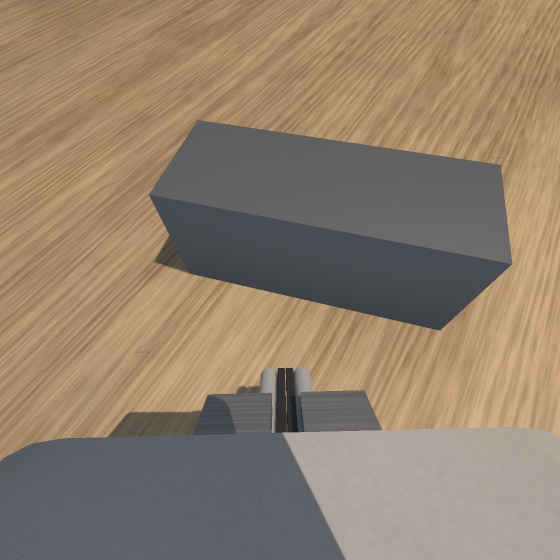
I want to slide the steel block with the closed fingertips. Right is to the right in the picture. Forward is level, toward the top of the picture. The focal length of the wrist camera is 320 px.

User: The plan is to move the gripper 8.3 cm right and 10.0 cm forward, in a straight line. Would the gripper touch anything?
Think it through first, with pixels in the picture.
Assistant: Path of the gripper's tip: (285, 388) to (466, 162)
Height above the table: 3.6 cm to 3.6 cm
After 4.8 cm, a finger hits the steel block at (386, 263).
Answer: Yes.
